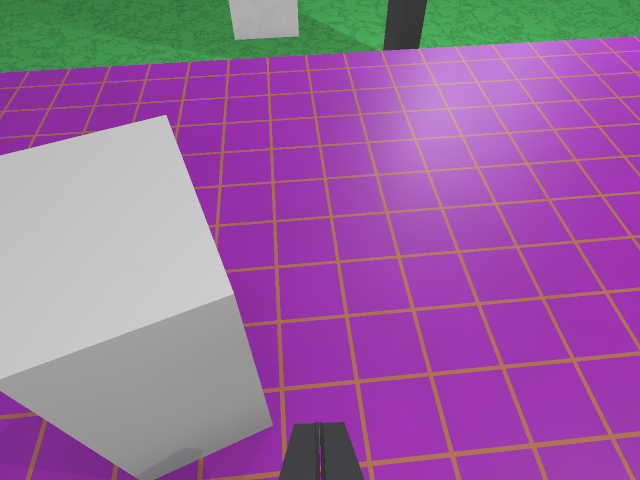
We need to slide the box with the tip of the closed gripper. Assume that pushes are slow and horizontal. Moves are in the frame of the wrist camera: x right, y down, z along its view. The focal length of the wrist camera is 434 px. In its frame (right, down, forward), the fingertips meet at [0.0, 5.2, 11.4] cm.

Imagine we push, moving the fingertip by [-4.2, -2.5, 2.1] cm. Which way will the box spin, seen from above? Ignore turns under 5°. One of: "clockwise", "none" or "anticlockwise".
none

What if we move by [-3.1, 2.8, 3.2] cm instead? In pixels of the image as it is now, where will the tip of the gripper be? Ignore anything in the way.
[227, 477]

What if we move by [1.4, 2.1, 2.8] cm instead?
[362, 464]

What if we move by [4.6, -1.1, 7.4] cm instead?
[425, 336]

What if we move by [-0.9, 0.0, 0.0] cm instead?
[284, 439]

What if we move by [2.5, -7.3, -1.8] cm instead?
[431, 145]

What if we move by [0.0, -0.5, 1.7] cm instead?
[319, 397]
